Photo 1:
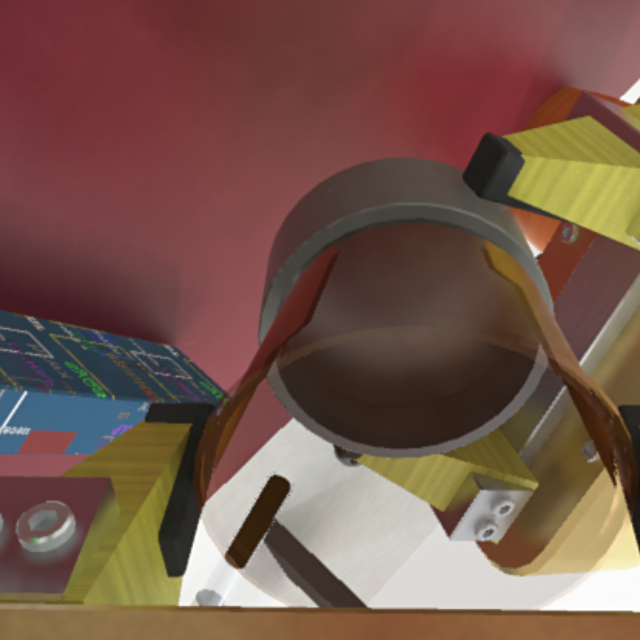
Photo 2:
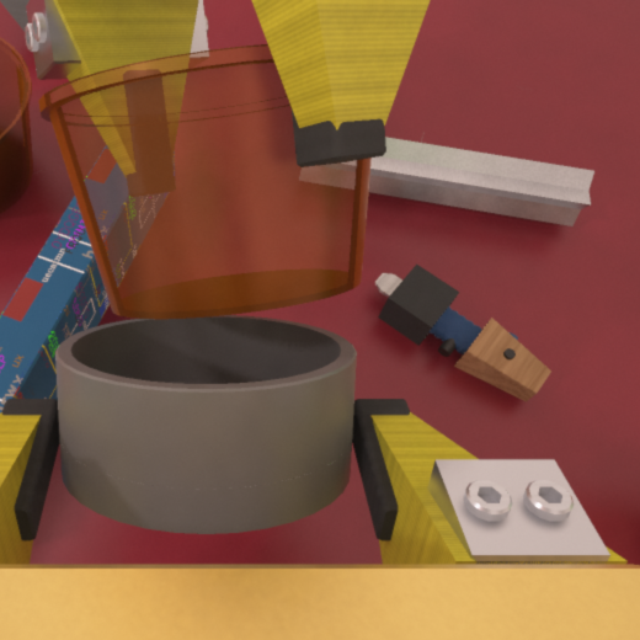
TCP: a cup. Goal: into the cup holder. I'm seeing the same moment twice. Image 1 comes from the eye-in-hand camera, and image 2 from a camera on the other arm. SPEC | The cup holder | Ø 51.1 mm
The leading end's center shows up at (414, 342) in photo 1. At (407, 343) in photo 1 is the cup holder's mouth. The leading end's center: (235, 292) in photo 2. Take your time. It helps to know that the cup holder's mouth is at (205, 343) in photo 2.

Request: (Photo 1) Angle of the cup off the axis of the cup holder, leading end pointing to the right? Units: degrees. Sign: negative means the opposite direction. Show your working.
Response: Leading end at (414, 342)
30 mm back along its center line: (414, 463)
If it were straight, that would be at (431, 448)
The difference has a component of 19.4 px to the left
At about 6.78 px/mm, that's 19.4 / 6.78 = 2.9 mm
Its tail end leans asin(2.9 / 30) = 6° that way, so its leading end points to the right
=> 6
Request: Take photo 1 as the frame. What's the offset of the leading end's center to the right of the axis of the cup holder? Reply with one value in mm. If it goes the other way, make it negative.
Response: 1.2
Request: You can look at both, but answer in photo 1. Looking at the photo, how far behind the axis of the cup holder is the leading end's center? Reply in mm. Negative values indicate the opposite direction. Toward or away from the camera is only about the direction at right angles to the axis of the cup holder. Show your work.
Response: Photo 1: leading end at (414, 342), cup holder at (407, 343)
Photo 2: leading end at (235, 292), cup holder at (205, 343)
Let g be the gap along the axis, d the offset away from photo 1's camera, and s the offset to the right in photo 1
s ≈ 1.2 mm
In photo 1 it looks 0.0 mm out along the axis: 0.53 g + 0.85 d - 0.01 s = 0.0
In photo 2 it looks 9.8 mm out along the axis: 0.97 g - 0.13 d - 0.2 s = 9.8
Solving: g = 9.6 mm, d = -5.9 mm
=> -5.9
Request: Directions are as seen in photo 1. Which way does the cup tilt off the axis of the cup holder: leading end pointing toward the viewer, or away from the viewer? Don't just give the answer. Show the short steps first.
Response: If it were straight, the cup would be seen about 32° from end-on
It's seen about 37° from end-on
Its tail end leans 37 - 32 = 5° away from the viewer, so its leading end points toward the viewer
=> toward
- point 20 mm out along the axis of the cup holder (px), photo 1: (416, 404)
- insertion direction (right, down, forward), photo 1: [-0.06, -0.52, 0.85]
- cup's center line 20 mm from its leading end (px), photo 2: (222, 187)
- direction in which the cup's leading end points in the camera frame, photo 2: [0.12, 0.98, 0.18]
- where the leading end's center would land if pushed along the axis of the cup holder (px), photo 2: (234, 341)
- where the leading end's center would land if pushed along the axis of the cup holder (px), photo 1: (409, 315)
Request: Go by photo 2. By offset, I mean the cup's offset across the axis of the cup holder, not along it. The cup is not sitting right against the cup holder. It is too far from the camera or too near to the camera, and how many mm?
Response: Too far from the camera, by 2.4 mm.
